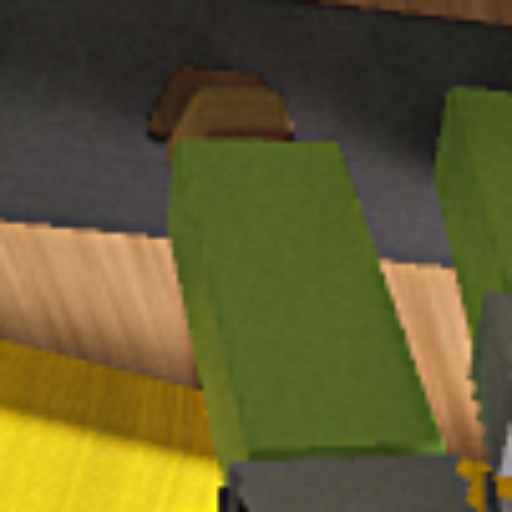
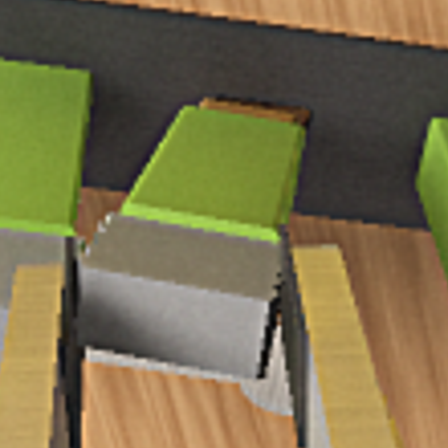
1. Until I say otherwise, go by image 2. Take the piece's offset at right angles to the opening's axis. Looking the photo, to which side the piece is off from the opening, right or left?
Left
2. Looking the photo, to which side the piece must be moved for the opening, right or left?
Right
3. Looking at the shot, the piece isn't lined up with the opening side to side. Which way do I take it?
Right
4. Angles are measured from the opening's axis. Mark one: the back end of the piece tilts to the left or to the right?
left
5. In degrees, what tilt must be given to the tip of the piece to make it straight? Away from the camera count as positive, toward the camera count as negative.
-12°
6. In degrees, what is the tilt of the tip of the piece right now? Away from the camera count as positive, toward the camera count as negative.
+12°
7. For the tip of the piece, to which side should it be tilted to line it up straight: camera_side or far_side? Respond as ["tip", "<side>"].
["tip", "camera_side"]
